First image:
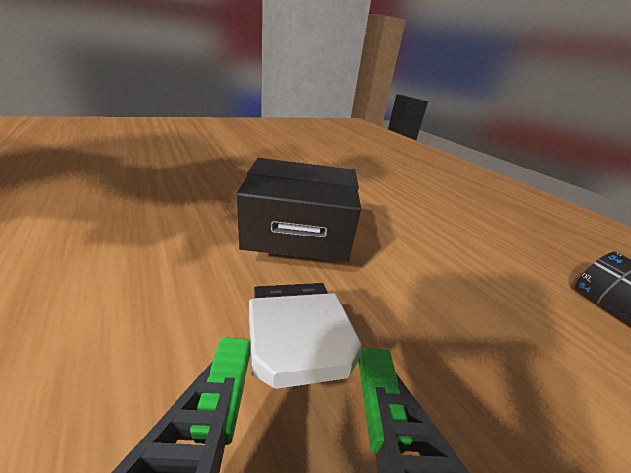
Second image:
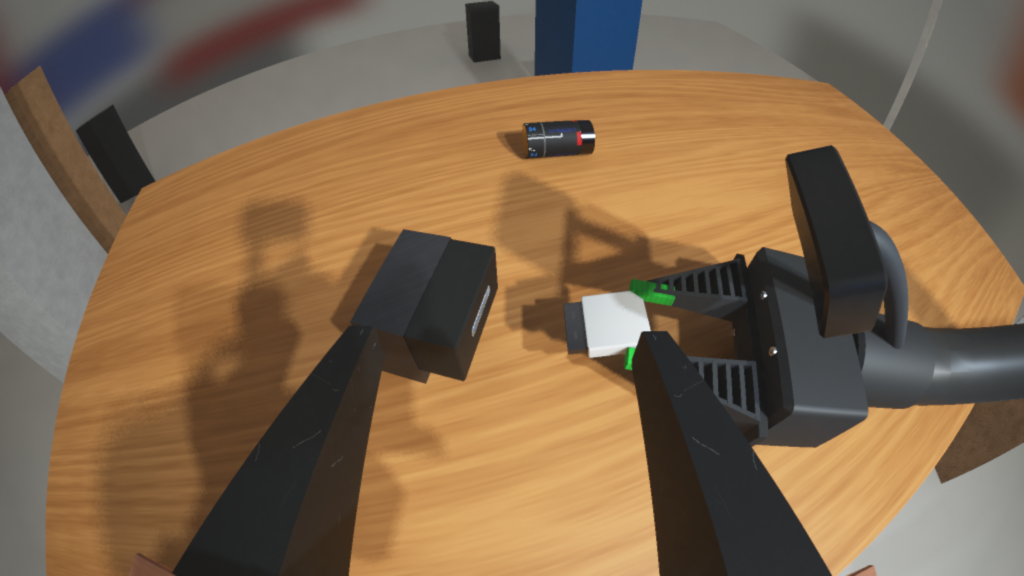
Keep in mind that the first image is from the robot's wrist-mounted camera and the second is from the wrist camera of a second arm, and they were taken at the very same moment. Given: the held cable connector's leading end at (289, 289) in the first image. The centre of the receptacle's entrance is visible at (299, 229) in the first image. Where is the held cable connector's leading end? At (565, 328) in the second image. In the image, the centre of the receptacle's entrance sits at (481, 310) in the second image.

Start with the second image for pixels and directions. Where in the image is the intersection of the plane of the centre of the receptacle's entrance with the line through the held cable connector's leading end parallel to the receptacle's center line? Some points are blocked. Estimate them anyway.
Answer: (481, 310)

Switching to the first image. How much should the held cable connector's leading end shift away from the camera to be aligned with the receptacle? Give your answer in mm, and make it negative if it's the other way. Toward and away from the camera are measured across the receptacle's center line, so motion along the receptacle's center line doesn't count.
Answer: -1

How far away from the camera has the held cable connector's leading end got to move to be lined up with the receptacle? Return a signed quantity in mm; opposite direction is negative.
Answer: -1

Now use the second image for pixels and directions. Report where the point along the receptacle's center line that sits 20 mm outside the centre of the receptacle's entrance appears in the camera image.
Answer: (518, 318)

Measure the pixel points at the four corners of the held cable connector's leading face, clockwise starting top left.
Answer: (563, 303), (563, 308), (568, 355), (567, 350)

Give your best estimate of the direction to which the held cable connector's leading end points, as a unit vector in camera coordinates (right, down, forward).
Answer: [-0.98, 0.12, 0.14]

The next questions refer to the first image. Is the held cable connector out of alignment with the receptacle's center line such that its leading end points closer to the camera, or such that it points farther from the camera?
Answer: Farther

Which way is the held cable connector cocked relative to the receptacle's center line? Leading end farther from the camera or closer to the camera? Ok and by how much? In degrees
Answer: Farther, 11°

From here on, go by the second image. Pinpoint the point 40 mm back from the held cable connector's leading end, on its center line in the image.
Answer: (642, 319)

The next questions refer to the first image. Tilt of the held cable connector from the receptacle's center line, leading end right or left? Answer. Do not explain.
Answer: Left

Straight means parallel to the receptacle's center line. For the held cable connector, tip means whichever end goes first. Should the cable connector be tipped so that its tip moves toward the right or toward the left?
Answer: Its tip should move toward the right.

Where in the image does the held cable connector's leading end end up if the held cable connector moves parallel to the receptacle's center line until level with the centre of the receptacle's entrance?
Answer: (299, 230)

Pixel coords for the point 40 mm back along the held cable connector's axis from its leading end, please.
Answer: (311, 370)

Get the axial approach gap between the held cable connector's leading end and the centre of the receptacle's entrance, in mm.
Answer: 45 mm

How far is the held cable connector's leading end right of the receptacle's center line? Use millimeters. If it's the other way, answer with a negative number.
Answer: 0

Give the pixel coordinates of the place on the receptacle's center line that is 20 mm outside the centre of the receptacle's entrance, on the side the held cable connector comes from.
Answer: (295, 251)
